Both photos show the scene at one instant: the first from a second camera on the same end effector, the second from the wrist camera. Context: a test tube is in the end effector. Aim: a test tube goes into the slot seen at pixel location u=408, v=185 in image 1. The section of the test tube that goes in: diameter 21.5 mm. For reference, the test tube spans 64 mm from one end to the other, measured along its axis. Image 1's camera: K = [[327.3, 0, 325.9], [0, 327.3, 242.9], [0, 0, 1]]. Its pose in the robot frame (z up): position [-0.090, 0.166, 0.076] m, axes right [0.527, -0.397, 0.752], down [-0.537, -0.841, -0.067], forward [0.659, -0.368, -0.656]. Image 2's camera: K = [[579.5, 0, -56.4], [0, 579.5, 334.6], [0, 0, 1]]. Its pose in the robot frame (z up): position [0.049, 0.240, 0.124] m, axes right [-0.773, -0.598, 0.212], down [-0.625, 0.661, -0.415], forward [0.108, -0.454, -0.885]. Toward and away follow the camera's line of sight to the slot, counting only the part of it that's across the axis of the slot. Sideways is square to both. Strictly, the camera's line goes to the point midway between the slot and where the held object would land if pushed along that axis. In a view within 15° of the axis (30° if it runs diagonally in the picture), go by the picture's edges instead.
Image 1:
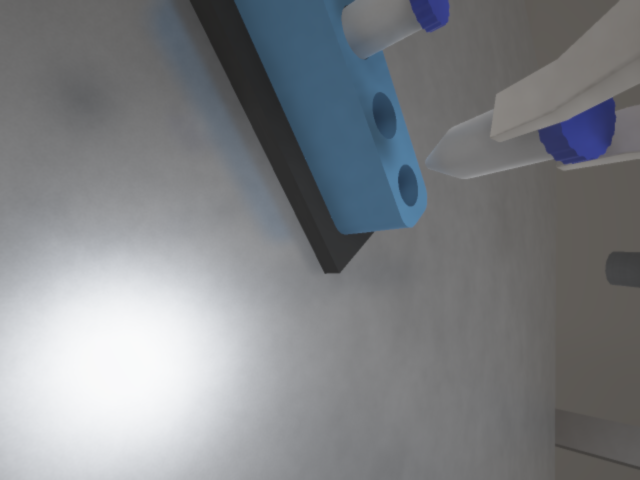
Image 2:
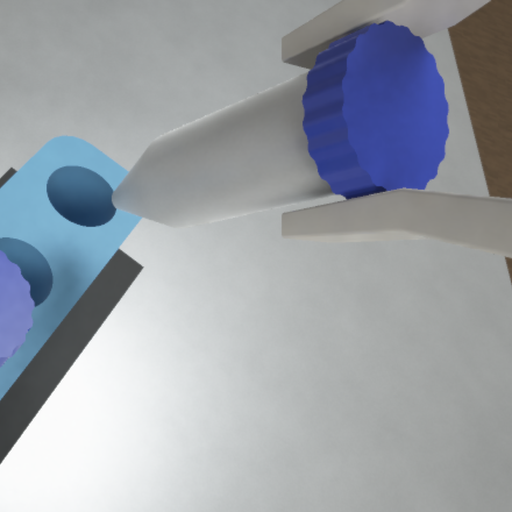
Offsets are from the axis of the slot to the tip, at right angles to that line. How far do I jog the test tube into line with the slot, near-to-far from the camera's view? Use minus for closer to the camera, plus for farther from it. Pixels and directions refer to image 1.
+13.1 mm
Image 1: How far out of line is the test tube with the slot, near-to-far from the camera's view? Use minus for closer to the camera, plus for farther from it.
-13.1 mm
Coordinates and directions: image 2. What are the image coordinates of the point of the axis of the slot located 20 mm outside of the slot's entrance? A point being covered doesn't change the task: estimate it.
(114, 147)
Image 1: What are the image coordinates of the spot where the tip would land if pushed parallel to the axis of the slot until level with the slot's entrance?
(393, 171)
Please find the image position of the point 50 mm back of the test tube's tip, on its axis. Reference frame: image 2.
(310, 137)
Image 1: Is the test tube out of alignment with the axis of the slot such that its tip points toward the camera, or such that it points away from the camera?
Away
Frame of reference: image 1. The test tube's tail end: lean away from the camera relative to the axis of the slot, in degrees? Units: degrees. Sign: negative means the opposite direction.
-26
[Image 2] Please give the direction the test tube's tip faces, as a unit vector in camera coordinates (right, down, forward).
[-0.39, 0.00, 0.92]
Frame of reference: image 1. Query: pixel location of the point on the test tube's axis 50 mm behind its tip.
(538, 127)
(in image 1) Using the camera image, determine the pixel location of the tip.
(429, 163)
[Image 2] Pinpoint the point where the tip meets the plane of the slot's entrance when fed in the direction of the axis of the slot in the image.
(88, 239)
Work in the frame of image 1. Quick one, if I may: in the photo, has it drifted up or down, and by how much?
Up, 8.4 mm
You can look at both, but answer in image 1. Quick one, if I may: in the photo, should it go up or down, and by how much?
Down, 8.4 mm
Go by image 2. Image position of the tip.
(120, 199)
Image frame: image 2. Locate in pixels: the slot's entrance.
(82, 195)
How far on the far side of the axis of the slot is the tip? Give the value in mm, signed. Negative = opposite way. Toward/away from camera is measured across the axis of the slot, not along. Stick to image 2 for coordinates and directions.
-12.7
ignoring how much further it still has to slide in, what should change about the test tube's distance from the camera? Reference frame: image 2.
make it farther
